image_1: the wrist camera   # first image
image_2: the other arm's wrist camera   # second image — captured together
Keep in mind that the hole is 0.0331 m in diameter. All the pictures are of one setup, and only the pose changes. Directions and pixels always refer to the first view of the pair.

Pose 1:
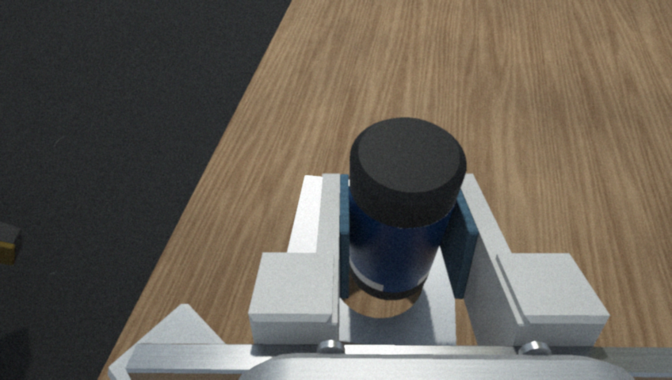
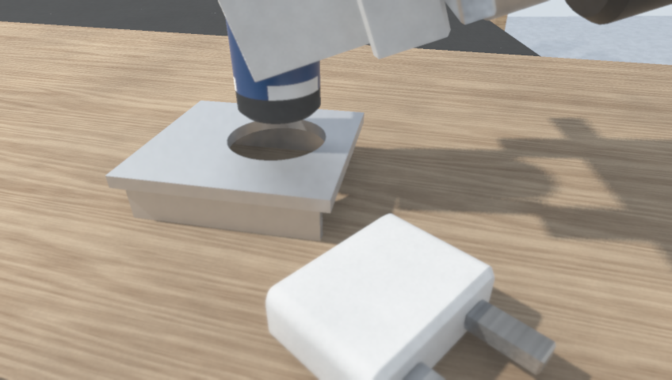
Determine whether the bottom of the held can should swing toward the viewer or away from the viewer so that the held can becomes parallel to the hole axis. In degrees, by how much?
0°

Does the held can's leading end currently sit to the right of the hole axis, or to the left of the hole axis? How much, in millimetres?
3.0 mm right

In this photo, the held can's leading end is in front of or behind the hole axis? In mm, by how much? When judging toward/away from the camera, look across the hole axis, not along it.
0.6 mm in front

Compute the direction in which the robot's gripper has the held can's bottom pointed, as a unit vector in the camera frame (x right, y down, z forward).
[0.02, 0.60, 0.80]

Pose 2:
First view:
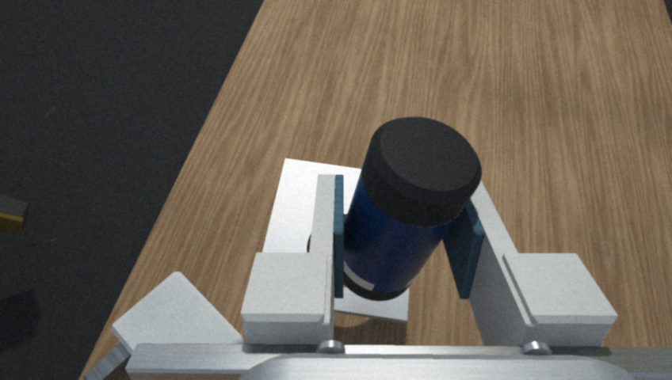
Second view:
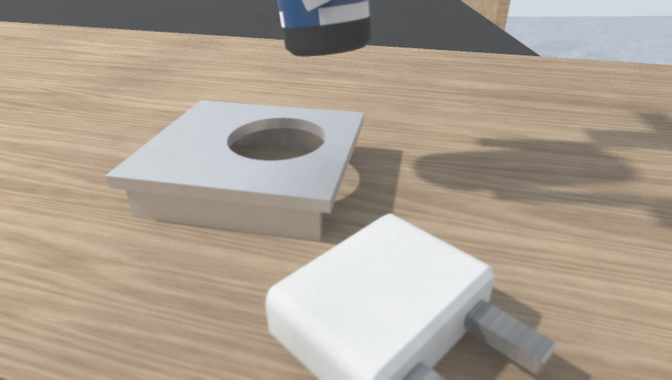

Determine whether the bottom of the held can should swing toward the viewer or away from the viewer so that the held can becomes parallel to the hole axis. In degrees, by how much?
8° away

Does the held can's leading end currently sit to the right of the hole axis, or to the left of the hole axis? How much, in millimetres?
11.1 mm right

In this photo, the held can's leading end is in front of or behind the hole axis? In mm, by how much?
15.3 mm in front

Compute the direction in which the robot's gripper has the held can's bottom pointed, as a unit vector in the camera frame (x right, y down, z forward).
[-0.16, 0.61, 0.78]

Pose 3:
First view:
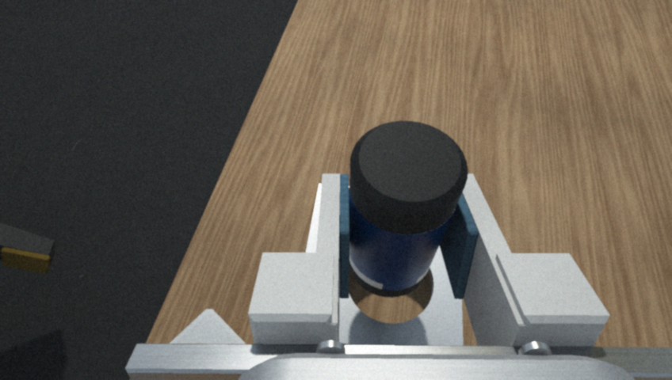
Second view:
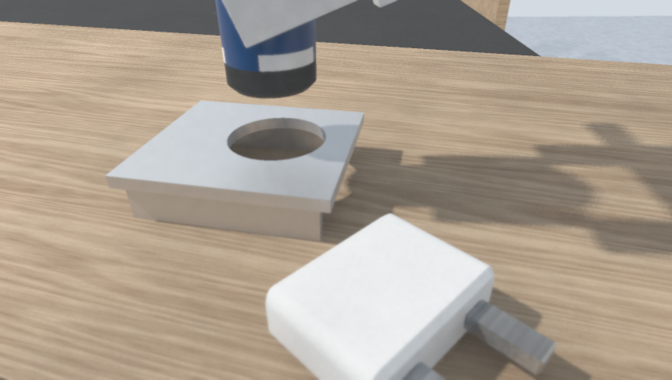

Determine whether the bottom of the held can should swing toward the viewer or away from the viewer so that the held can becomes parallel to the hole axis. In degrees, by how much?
0°

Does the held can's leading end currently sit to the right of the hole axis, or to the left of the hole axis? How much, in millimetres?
2.5 mm left

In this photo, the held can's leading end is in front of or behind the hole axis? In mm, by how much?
1.4 mm in front

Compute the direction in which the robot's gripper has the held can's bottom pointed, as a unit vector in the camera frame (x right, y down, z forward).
[0.01, 0.55, 0.83]

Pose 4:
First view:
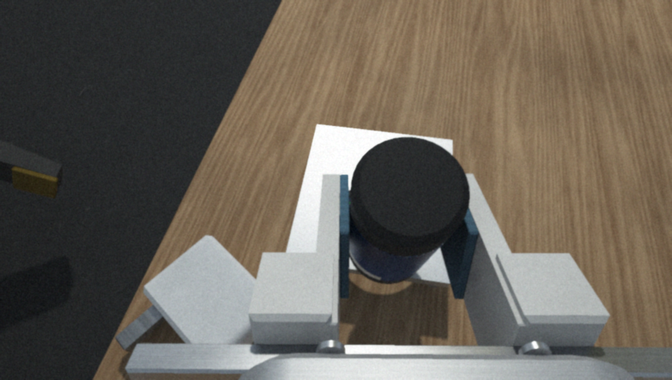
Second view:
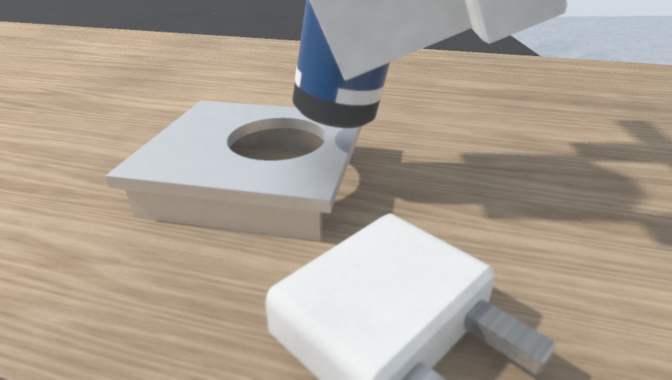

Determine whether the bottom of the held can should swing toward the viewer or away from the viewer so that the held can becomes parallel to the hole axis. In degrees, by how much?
11° toward

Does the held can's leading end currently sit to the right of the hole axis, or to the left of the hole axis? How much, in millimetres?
3.4 mm right

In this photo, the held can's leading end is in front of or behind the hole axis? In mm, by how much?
18.8 mm in front

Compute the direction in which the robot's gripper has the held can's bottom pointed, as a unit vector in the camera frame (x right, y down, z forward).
[0.01, 0.36, 0.93]

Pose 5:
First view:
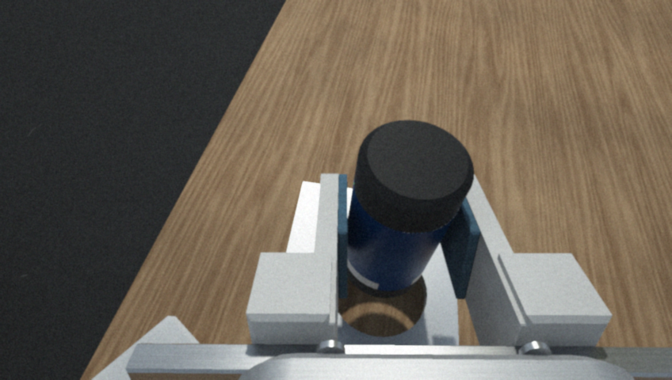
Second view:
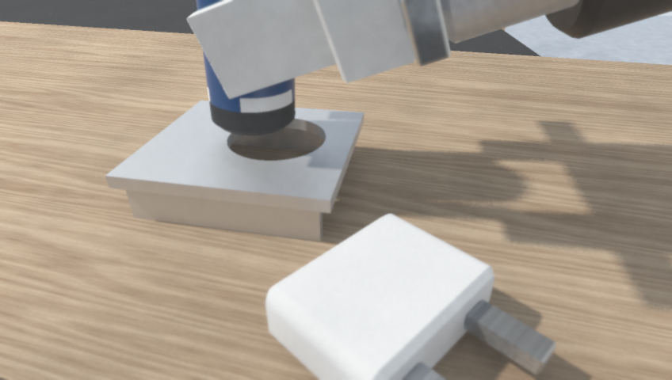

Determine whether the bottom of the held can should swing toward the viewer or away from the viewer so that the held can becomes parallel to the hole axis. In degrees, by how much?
2° toward

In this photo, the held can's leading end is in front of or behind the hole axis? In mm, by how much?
6.9 mm behind

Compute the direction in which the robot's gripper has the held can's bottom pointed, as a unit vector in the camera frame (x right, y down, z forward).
[-0.06, 0.56, 0.83]

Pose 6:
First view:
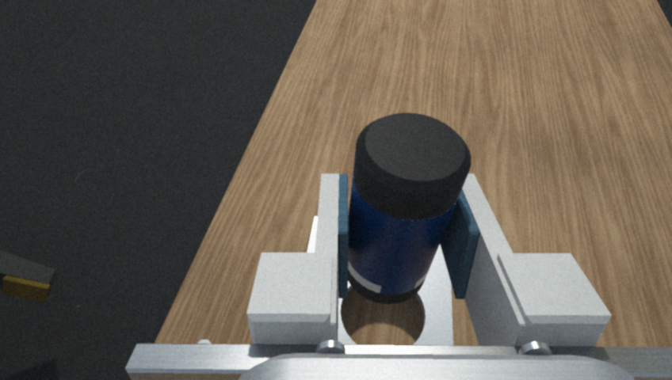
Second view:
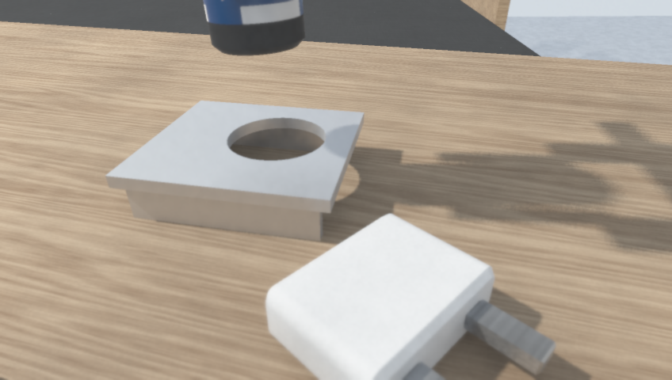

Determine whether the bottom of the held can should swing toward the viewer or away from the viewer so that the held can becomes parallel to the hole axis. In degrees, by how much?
3° away

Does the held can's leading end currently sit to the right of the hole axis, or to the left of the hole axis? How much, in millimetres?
2.8 mm left

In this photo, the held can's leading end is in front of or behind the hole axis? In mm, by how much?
1.6 mm behind

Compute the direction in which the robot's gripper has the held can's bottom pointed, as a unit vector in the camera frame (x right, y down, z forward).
[-0.04, 0.65, 0.76]
